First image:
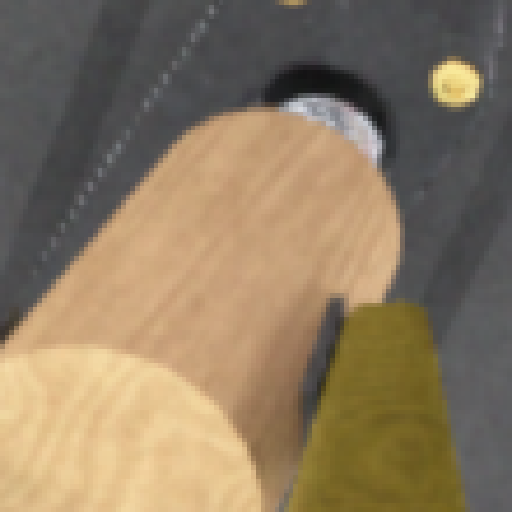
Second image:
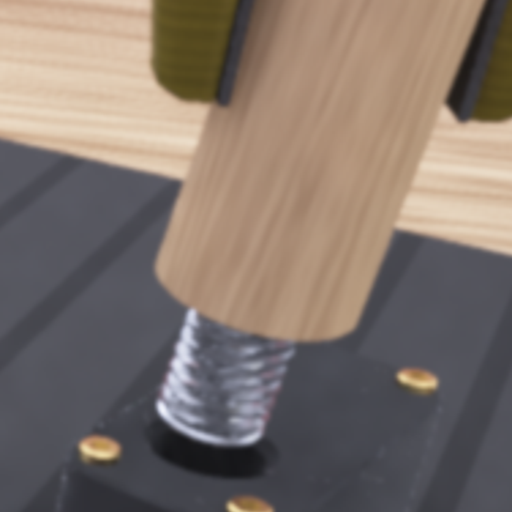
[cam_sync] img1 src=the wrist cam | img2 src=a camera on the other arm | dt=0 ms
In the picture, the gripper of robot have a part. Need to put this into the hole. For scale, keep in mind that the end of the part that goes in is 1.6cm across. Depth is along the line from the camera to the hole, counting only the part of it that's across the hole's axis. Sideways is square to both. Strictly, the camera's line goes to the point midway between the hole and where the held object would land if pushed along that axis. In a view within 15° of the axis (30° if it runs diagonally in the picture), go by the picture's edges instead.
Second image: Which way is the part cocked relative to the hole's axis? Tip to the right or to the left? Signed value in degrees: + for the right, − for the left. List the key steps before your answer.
Tip at [208, 419]
50 mm back along its center line: [327, 95]
If it were straight, that would be at [293, 83]
The difference has a component of 36.7 px to the right
At about 7.93 px/mm, that's 36.7 / 7.93 = 4.6 mm
Its rear end leans asin(4.6 / 50) = 5° that way, so its tip points to the left
Answer: -5

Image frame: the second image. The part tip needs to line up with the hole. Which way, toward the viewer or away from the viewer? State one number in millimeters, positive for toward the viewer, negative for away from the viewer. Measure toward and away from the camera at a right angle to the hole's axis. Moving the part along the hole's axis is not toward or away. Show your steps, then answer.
The second image: tip at [208, 419], hole at [211, 446]
The first image: tip at [322, 154], hole at [318, 131]
Let g be the gap along the axis, d the offset away from the second image's camera, and s the offset to the right in the second image
s ≈ -1.4 mm
In the second image it looks 3.7 mm out along the axis: 0.9 g + 0.43 d = 3.7
In the first image it looks 2.4 mm out along the axis: 0.47 g + 0.88 d + 0.12 s = 2.4
Solving: g = 3.6 mm, d = 1.0 mm
Answer: 1.0

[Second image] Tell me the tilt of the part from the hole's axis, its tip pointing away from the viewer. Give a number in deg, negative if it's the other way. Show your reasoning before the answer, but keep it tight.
If it were straight, the part would be seen about 65° from end-on
It's seen about 62° from end-on
Its rear end leans 65 - 62 = 3° toward the viewer, so its tip points away from the viewer
Answer: 3
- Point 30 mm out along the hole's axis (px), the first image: [268, 254]
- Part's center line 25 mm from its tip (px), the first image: [263, 243]
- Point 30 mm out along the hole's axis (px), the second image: [260, 255]
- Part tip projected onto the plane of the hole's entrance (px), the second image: [203, 440]
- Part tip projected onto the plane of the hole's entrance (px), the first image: [327, 142]
